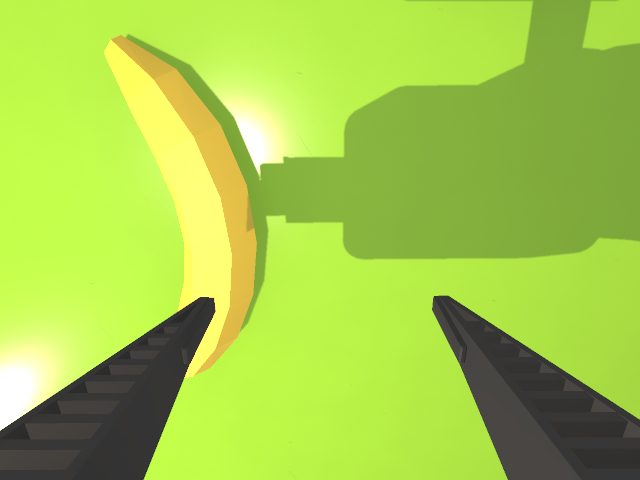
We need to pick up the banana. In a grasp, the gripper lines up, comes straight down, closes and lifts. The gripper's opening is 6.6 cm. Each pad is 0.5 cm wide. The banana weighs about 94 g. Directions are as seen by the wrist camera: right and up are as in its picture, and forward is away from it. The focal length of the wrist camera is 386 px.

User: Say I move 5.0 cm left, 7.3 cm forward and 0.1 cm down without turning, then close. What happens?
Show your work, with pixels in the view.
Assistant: Open fingertips: (153, 282) and (287, 281)
Their height above the table: 1.1 cm
Way in: clear.
The fingers overlap it by 1.8 cm from their tips.
Width at the pads: 3.4 cm
Once gripped, the pads press on it about 15° from head-on.
Weight: about 94 g
Center of mass: (201, 241), 2.3 cm horizontally from the middle of where it's gripped
The pads can hold that.
Answer: It's held firmly, and lifts cleanly.

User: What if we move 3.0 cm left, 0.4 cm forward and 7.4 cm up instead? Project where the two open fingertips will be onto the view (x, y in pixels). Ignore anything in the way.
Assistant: (123, 66) and (332, 64)

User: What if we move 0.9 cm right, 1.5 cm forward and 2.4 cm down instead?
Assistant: (254, 366) and (446, 365)
